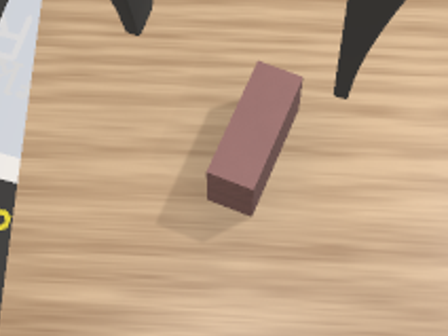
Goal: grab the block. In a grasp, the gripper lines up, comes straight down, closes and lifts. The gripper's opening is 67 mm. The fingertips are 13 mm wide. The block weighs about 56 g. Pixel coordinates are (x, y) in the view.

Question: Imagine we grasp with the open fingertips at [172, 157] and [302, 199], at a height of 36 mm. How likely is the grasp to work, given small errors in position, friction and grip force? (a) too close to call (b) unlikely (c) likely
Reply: a
